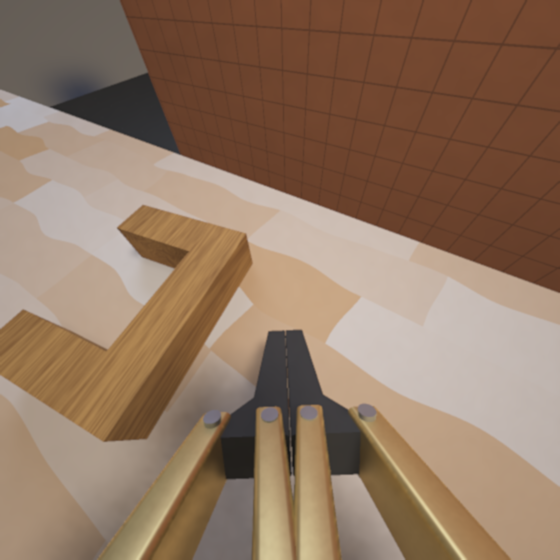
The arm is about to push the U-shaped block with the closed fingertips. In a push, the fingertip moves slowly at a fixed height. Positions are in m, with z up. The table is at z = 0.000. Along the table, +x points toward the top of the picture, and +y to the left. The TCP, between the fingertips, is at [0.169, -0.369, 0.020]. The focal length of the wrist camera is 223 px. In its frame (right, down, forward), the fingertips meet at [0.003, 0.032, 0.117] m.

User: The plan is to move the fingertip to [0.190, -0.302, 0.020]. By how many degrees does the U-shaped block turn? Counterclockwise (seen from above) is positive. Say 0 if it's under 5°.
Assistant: 0
